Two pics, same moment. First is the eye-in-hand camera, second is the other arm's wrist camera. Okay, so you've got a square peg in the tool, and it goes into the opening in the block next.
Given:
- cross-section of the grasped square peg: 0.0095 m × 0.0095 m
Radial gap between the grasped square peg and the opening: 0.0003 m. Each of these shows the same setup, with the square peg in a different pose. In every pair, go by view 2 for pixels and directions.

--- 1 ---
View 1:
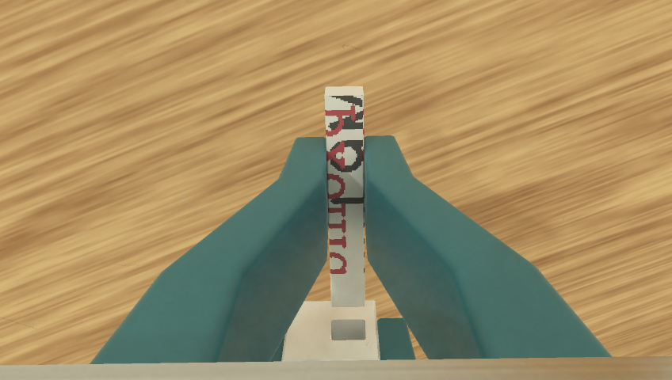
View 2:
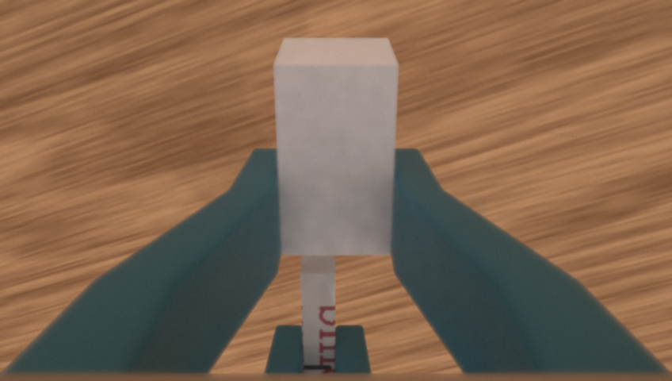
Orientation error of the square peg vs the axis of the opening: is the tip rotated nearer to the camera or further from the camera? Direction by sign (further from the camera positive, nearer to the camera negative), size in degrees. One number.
0

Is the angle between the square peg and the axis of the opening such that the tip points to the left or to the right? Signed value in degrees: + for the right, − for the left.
0

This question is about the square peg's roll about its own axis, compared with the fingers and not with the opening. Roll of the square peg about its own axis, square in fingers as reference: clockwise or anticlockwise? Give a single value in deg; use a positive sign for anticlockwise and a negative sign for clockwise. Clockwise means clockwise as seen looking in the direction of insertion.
0

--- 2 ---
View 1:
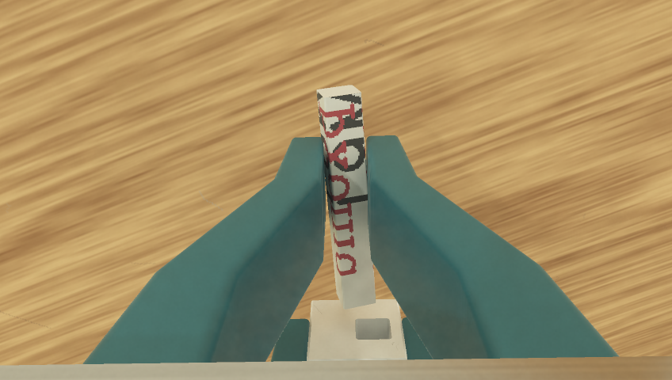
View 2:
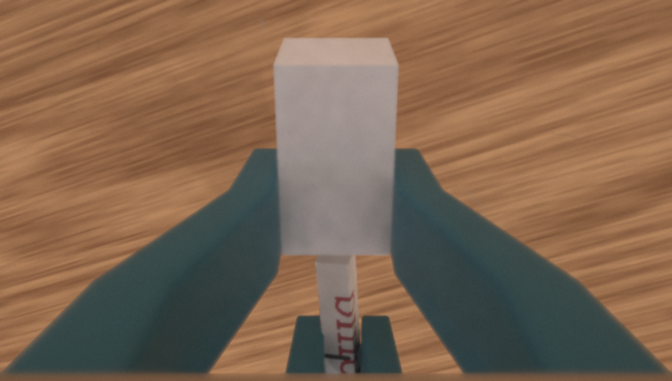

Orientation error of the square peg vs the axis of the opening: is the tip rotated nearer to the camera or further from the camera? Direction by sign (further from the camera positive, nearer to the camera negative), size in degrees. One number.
0

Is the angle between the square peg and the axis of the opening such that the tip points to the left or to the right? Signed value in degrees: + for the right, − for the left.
-4

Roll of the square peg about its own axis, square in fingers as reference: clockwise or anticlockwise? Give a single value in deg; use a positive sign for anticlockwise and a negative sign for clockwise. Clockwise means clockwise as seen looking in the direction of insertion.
14

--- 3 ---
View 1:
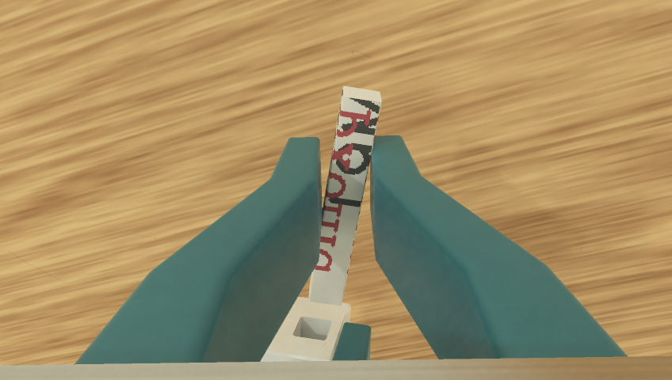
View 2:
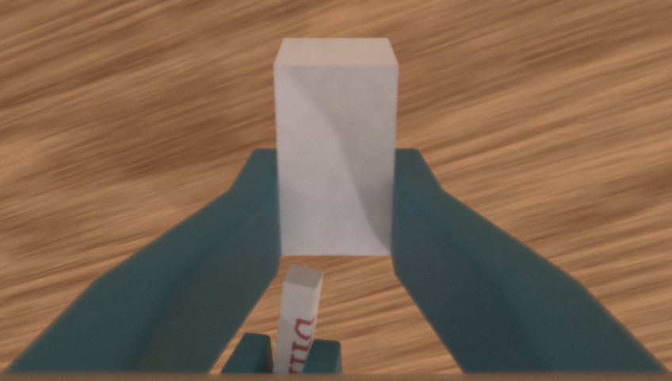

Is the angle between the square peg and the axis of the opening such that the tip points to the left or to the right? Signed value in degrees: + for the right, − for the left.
8

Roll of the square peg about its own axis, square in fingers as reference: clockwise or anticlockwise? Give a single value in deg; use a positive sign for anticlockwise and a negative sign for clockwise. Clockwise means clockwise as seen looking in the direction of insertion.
0
